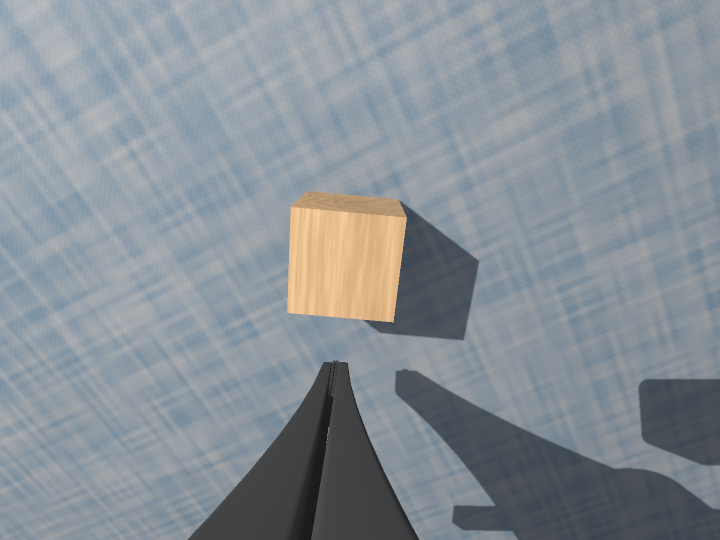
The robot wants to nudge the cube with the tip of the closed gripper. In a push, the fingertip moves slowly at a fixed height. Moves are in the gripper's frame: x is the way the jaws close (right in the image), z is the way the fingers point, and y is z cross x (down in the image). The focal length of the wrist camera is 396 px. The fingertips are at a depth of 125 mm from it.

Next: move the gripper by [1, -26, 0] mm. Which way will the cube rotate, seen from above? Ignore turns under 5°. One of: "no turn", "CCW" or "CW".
no turn

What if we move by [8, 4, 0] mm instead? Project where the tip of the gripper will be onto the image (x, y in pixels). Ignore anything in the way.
[362, 385]

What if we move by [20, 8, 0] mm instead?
[399, 396]

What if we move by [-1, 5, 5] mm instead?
[334, 380]

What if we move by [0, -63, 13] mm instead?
[334, 165]
